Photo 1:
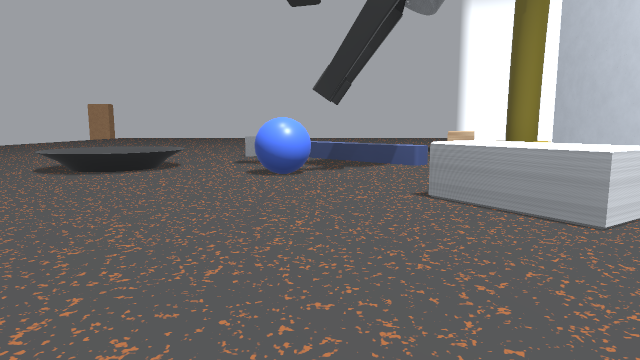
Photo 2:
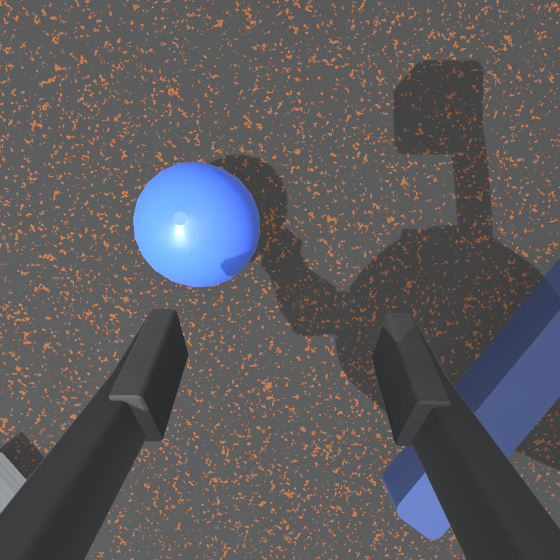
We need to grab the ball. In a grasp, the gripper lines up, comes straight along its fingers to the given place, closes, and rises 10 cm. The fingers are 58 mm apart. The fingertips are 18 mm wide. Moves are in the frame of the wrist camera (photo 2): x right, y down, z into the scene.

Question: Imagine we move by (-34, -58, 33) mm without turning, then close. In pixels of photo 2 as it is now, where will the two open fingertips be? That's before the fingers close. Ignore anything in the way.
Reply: (123, 176) and (266, 178)

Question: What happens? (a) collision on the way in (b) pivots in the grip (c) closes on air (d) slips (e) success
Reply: e
